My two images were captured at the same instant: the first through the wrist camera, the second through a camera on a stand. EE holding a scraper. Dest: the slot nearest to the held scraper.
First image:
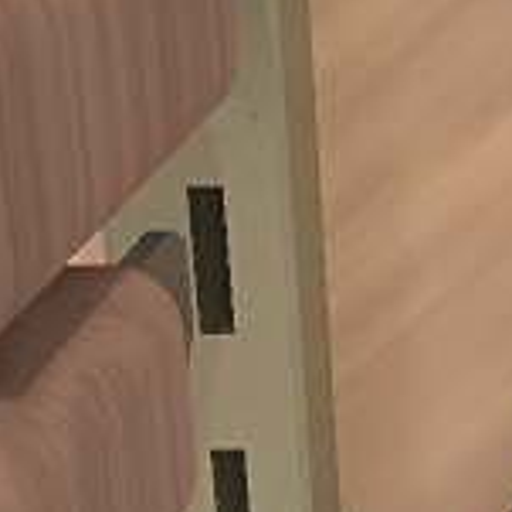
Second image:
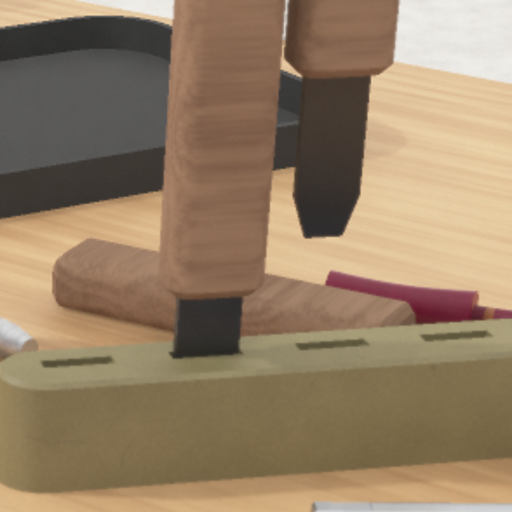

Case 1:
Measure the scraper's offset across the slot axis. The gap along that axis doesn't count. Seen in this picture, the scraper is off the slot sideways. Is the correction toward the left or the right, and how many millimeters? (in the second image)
Toward the right, 3.5 mm
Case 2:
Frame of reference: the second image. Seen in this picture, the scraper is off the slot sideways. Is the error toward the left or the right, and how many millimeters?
Toward the left, 3.5 mm
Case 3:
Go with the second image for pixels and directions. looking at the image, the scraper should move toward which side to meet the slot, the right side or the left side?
the right side
